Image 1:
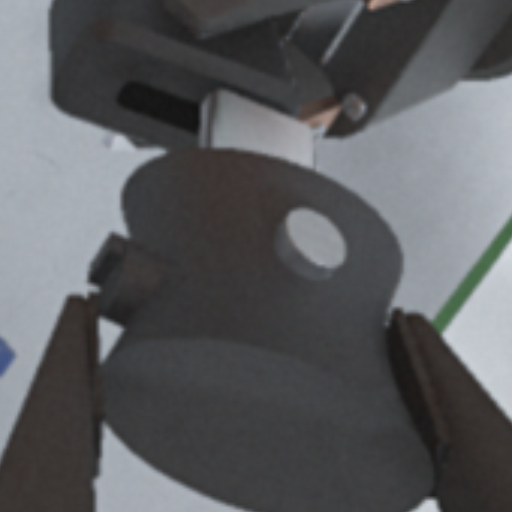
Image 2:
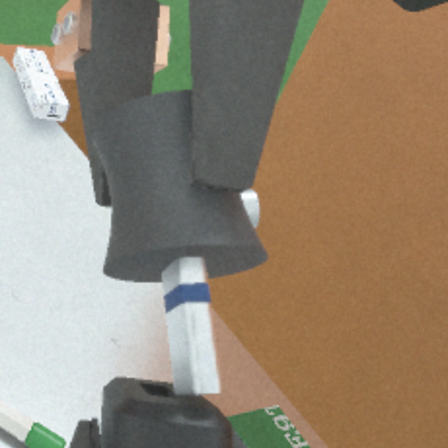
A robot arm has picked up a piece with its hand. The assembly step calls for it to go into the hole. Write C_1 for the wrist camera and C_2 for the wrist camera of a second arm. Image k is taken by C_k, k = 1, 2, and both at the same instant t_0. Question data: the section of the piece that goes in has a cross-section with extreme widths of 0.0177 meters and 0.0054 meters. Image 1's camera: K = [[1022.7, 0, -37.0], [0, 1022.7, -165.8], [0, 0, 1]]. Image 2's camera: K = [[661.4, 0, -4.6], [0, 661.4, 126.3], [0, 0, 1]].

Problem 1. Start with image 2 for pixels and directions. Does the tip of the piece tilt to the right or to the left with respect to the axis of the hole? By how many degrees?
Right, 9 degrees
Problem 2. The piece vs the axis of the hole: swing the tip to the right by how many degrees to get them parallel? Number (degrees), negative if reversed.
-9
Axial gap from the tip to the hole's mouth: 2 mm
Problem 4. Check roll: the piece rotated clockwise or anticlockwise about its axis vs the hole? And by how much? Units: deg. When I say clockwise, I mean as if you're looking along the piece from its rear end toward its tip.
Anticlockwise, 3 degrees
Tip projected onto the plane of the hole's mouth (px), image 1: [256, 111]
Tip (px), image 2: [197, 394]
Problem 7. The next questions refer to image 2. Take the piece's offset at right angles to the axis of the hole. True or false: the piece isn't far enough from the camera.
True
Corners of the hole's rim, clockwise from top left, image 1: [127, 77], [231, 115], [214, 141], [111, 104]
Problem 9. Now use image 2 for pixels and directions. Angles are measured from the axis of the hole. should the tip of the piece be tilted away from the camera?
yes
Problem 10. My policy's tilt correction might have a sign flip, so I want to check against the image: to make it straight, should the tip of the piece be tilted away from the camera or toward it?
The tip should be tilted away from the camera.
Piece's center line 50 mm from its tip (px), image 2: [166, 137]
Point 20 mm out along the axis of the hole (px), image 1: [187, 203]
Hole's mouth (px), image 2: [157, 390]
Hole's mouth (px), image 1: [171, 109]
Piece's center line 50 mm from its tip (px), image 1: [257, 423]
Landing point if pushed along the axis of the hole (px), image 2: [197, 403]
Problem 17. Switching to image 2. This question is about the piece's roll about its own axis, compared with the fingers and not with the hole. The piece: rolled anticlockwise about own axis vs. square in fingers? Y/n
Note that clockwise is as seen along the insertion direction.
No
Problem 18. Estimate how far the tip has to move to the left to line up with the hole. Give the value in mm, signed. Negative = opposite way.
7
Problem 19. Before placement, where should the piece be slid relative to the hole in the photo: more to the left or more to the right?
It should be slid more to the left.
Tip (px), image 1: [258, 117]
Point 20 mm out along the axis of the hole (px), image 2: [162, 287]
